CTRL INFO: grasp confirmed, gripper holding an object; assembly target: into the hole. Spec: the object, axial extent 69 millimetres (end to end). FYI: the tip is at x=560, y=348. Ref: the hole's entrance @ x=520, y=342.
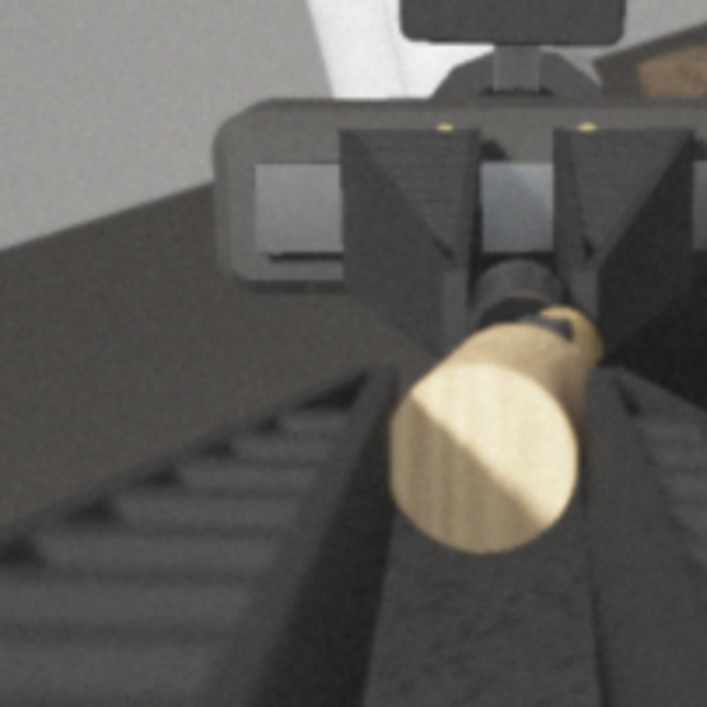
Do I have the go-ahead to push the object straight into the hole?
No. Tilt the object's back end 8.8 degrees to the right and 4.3 degrees toward the bottom of the picture, pivoting on its tip. Shift the object 6 mm to the left. Then push it straight in.
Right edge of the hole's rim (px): x=564, y=342
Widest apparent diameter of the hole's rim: 87 px
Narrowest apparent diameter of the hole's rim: 84 px
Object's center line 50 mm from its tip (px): x=507, y=420
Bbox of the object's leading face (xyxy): [523, 310, 598, 385]
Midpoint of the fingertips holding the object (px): x=491, y=432
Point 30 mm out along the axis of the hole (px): x=521, y=397
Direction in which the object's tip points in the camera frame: [0.14, -0.13, 0.98]
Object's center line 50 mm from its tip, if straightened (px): x=574, y=453
